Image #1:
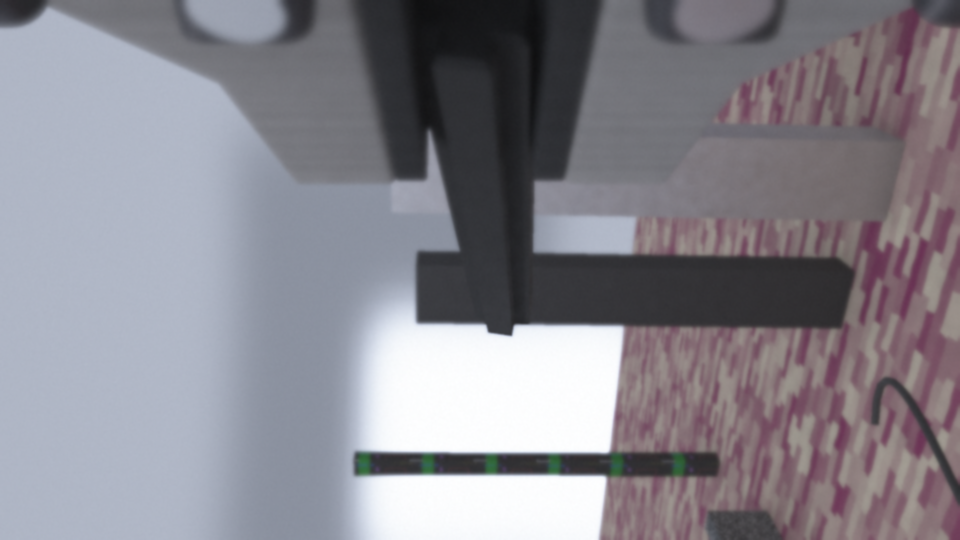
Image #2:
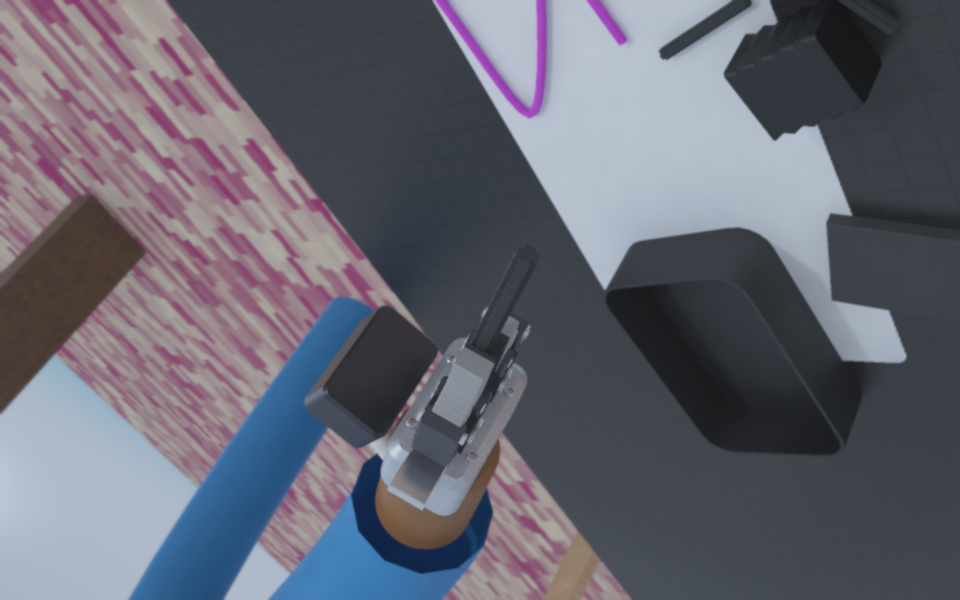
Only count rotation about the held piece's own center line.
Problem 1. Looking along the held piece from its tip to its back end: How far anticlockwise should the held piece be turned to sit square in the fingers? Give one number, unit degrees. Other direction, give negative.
-10

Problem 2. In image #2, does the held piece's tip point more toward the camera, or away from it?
toward

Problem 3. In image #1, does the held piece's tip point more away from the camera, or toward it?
away
